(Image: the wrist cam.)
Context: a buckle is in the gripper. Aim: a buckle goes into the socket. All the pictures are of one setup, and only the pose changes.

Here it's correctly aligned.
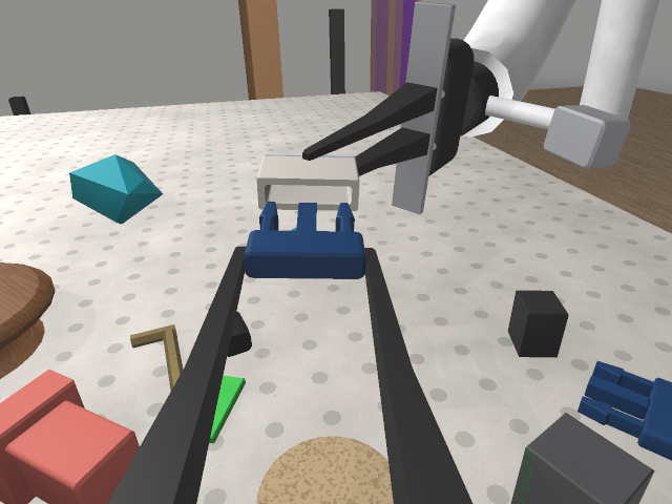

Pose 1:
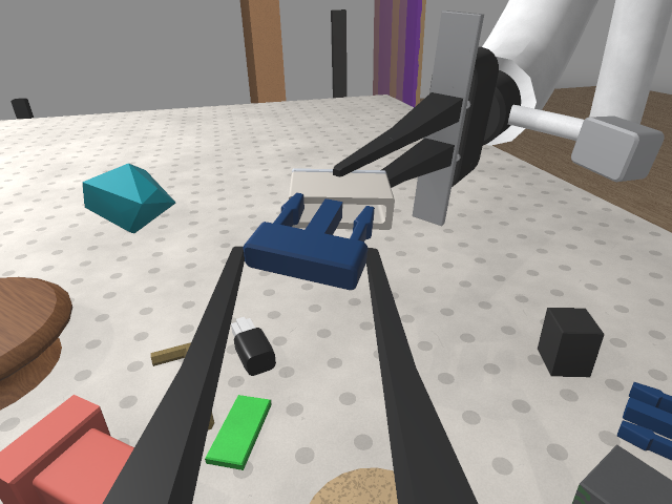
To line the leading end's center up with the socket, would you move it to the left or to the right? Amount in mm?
2.8 mm right
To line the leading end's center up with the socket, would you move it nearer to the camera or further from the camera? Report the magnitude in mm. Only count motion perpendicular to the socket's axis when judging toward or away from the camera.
5.9 mm further
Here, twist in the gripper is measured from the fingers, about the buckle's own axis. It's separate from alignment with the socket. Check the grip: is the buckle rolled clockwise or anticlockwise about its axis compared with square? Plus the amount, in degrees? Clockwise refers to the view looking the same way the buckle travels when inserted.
1° anticlockwise
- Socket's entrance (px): [341, 213]
